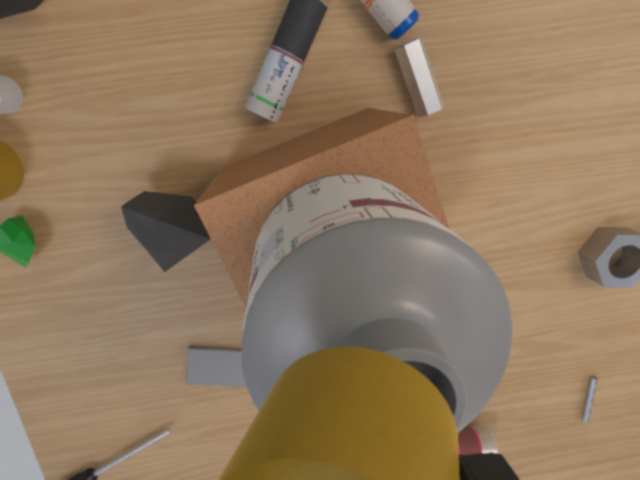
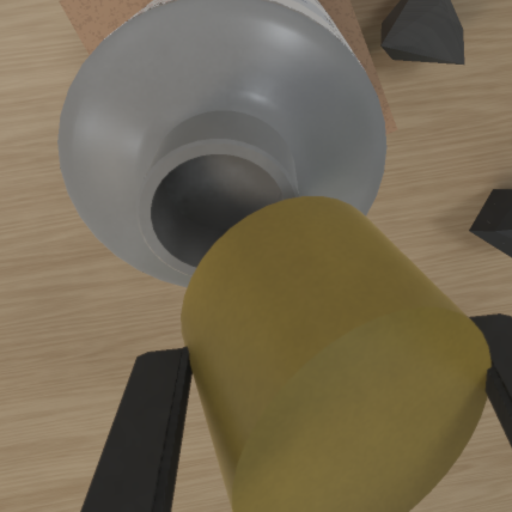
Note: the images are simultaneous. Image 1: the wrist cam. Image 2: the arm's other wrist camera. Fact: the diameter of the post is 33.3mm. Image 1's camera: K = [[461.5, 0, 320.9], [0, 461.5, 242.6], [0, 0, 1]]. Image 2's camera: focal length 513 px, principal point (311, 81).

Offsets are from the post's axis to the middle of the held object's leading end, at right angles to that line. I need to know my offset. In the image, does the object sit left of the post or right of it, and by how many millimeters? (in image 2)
Right of it, 14 mm

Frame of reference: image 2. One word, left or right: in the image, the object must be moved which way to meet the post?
left

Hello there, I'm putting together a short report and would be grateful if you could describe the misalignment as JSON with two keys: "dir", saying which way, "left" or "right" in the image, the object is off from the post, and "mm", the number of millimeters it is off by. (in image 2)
{"dir": "right", "mm": 14}

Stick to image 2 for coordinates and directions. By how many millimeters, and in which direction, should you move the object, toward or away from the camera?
7 mm toward the camera

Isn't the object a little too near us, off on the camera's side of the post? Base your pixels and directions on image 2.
No

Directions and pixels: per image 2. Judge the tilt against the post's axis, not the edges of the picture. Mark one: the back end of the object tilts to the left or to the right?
right
